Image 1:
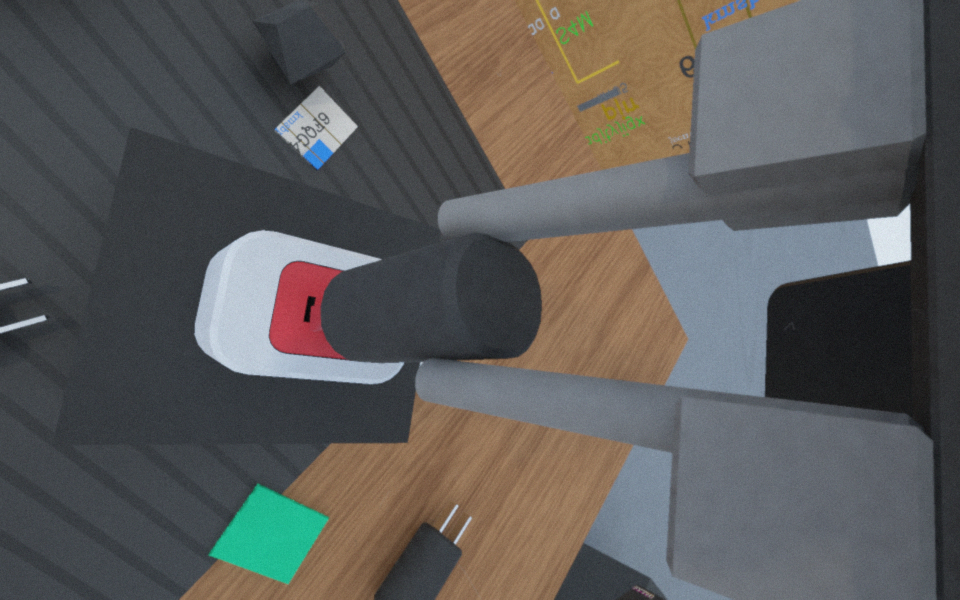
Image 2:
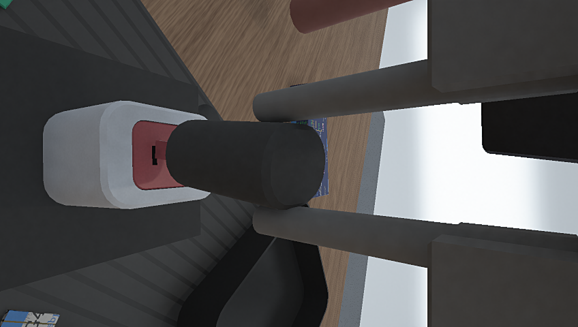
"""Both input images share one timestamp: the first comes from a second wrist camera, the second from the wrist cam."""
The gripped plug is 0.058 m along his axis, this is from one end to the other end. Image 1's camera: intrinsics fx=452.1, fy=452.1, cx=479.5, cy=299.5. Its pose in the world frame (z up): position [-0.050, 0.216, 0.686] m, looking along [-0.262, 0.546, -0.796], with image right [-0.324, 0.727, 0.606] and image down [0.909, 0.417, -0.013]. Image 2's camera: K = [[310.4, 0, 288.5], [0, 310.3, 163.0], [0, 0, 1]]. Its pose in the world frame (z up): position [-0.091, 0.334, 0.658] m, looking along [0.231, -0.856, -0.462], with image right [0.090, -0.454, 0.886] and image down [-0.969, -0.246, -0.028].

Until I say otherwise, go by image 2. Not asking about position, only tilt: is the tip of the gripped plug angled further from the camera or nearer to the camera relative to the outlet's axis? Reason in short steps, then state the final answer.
If it were straight, the gripped plug would be seen about 42° from end-on
It's seen about 33° from end-on
Its tail end leans 42 - 33 = 9° nearer to the camera, so its tip points further from the camera
Final answer: Further
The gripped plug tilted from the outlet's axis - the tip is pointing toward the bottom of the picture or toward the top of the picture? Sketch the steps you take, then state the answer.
Tip at (172, 149)
50 mm back along its center line: (276, 163)
If it were straight, that would be at (292, 141)
The difference has a component of 20.9 px toward the bottom of the picture
At about 3.49 px/mm, that's 20.9 / 3.49 = 6.0 mm
Its tail end leans asin(6.0 / 50) = 7° that way, so its tip points toward the top of the picture
Final answer: Up
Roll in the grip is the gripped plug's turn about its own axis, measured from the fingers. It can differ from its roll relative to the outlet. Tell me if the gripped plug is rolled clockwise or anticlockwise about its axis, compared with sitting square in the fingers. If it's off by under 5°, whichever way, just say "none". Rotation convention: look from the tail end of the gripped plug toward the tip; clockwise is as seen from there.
none
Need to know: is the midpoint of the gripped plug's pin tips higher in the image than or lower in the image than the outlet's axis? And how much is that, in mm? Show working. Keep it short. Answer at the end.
Tip at (172, 149), outlet at (168, 155)
Gap along the axis ≈ 2.2 mm
Pushed straight in, it lands at (168, 149)
Its miss has a component of 6.2 px toward the top of the picture
Scale that way ≈ 2.67 px/mm
Offset = 6.2 / 2.67 = 2.3 mm
Final answer: Higher, 2.3 mm
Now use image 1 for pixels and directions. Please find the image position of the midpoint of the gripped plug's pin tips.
(334, 322)
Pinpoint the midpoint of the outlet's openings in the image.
(333, 313)
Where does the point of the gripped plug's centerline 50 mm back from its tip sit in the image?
(470, 300)
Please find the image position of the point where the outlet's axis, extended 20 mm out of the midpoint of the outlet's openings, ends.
(362, 314)
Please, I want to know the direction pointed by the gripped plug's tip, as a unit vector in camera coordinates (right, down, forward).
[-0.74, 0.11, 0.66]
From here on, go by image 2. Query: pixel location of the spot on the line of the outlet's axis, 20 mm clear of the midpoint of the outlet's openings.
(209, 153)
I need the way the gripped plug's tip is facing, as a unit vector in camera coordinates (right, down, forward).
[-0.79, -0.11, 0.60]
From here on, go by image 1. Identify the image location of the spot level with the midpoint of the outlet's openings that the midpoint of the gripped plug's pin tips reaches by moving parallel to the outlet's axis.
(331, 321)
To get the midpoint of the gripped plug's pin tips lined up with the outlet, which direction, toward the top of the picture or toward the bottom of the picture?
Up
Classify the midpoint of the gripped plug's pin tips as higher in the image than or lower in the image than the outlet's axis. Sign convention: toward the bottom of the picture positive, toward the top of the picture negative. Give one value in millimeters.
2.3
